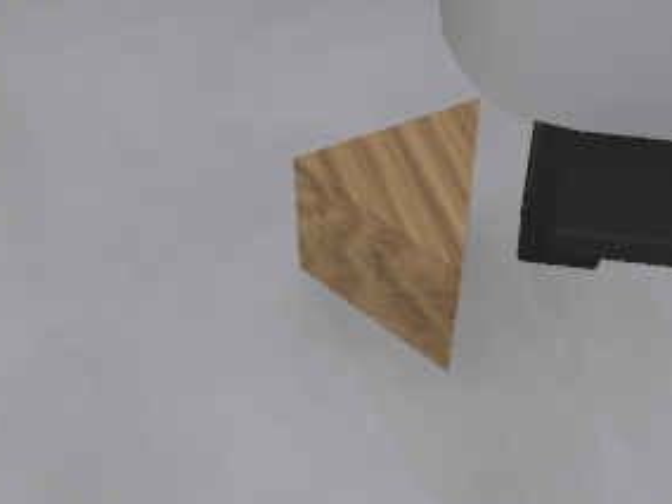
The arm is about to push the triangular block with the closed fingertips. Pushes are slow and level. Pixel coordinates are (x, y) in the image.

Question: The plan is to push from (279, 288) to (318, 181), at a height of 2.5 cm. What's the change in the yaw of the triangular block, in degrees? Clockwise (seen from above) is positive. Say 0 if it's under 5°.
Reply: 43
